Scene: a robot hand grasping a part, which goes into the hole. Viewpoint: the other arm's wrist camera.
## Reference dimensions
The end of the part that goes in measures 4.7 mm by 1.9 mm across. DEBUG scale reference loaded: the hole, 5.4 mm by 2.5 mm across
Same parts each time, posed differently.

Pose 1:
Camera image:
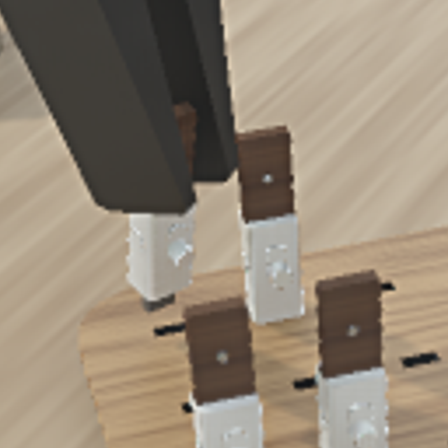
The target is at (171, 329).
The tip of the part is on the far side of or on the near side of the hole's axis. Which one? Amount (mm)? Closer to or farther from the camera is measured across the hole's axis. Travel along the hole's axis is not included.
far side, 1 mm
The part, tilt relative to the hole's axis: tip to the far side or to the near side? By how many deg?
far side, 12 degrees
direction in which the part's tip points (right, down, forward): [-0.11, 0.58, 0.80]
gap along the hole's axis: 4 mm

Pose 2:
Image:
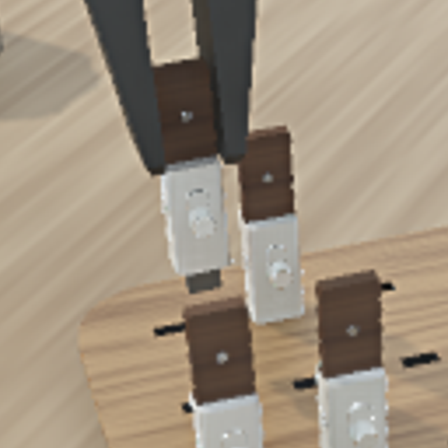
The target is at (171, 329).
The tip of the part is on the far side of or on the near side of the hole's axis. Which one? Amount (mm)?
near side, 6 mm
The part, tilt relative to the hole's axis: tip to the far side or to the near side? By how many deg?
far side, 2 degrees
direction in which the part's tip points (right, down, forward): [0.06, 0.69, 0.72]
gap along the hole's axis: 10 mm

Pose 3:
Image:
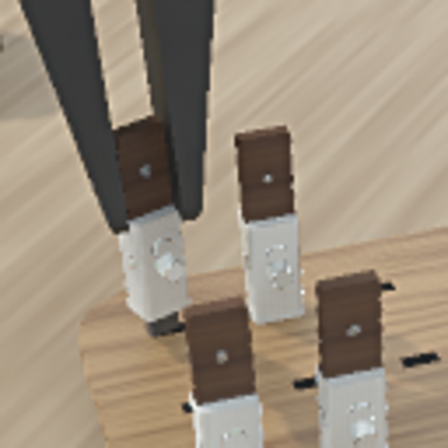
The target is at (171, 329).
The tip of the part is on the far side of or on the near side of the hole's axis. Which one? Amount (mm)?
0 mm
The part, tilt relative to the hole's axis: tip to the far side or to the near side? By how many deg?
far side, 3 degrees
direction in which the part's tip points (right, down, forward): [0.05, 0.69, 0.73]
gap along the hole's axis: 0 mm

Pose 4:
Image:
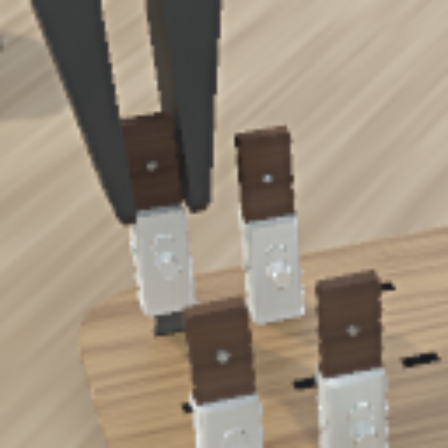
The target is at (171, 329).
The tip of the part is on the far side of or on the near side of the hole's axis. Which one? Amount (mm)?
0 mm
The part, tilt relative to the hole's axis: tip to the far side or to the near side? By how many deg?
0 degrees
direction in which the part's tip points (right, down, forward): [0.06, 0.72, 0.69]
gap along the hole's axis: 0 mm

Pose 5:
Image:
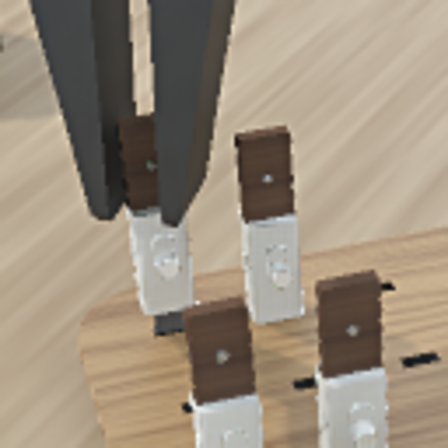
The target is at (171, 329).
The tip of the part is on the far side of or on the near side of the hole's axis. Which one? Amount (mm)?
0 mm
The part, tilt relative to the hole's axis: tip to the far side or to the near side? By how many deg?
0 degrees
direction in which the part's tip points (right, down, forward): [0.06, 0.72, 0.69]
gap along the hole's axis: 0 mm

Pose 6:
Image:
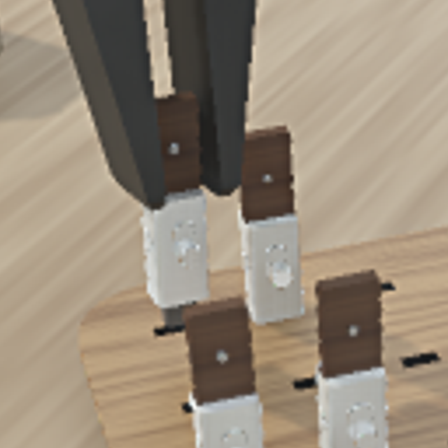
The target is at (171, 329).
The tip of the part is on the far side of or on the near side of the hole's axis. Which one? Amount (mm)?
near side, 6 mm
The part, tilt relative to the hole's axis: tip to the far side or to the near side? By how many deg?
near side, 1 degree
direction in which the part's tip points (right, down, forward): [0.00, 0.74, 0.68]
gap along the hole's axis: 5 mm

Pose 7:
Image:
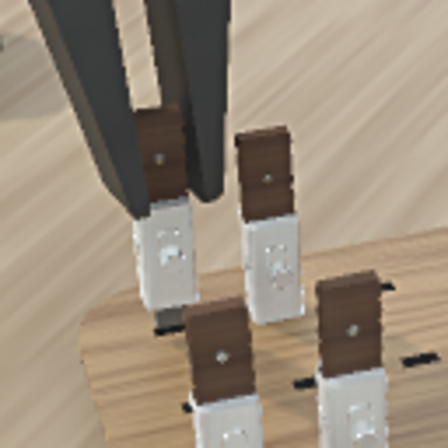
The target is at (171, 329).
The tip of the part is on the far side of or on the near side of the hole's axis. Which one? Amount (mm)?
near side, 1 mm
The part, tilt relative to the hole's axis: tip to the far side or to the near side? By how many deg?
far side, 1 degree
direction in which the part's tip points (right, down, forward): [0.02, 0.71, 0.70]
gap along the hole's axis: 2 mm

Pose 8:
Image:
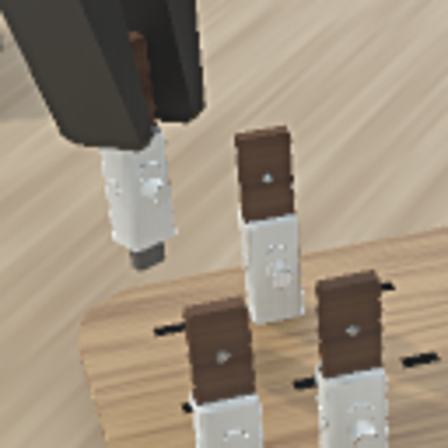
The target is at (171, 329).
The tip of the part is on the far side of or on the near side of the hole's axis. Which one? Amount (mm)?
far side, 3 mm
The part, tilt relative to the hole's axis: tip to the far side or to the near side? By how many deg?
0 degrees
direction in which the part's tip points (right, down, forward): [0.06, 0.72, 0.69]
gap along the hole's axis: 9 mm
